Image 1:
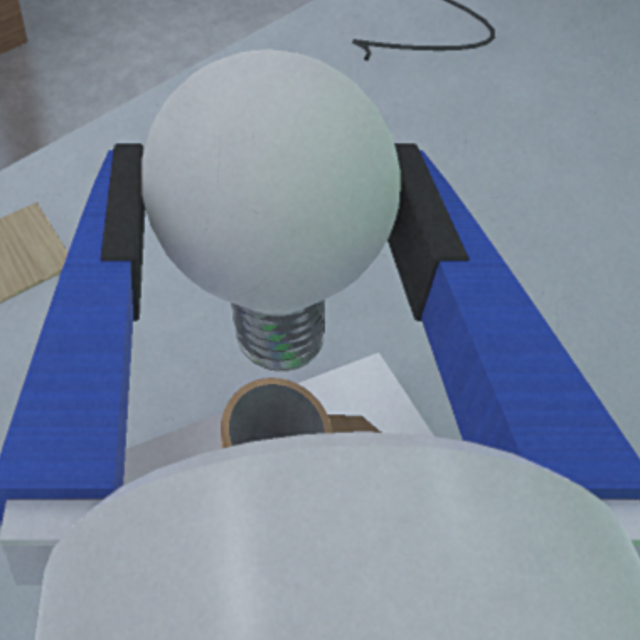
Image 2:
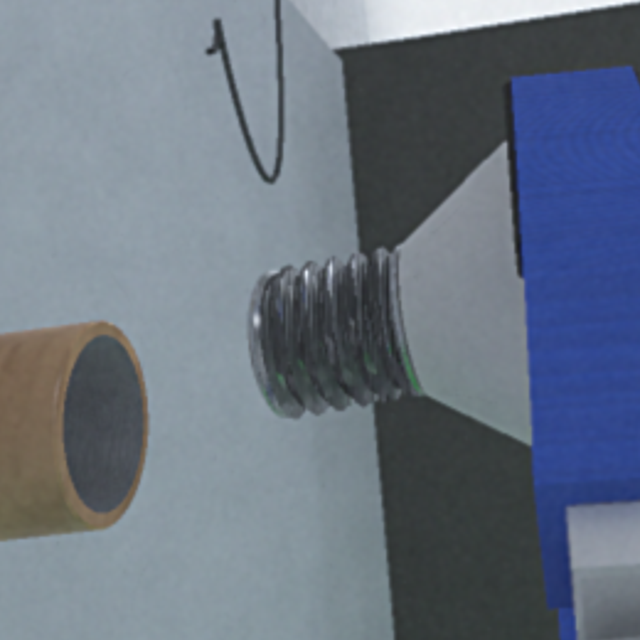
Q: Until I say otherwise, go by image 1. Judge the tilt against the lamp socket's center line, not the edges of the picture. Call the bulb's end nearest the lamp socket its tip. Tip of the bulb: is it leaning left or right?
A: Right.
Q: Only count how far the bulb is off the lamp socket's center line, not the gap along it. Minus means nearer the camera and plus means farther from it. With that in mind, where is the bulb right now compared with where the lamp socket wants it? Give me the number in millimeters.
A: +14.5 mm
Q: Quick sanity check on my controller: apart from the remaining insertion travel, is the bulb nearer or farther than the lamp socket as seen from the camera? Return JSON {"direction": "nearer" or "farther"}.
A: {"direction": "farther"}
